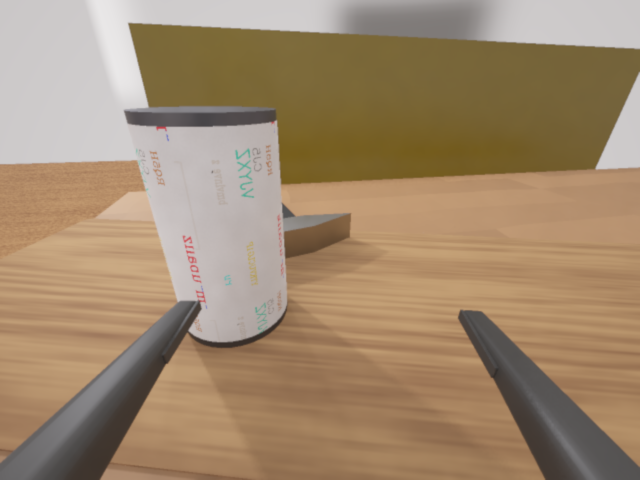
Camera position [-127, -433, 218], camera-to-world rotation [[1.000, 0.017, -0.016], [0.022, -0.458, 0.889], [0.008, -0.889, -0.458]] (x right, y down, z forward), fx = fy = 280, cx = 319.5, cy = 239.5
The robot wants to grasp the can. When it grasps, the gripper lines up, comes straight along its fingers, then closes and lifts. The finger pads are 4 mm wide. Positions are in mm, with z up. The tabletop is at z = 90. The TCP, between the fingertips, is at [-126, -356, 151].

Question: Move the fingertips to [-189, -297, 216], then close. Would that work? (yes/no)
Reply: no
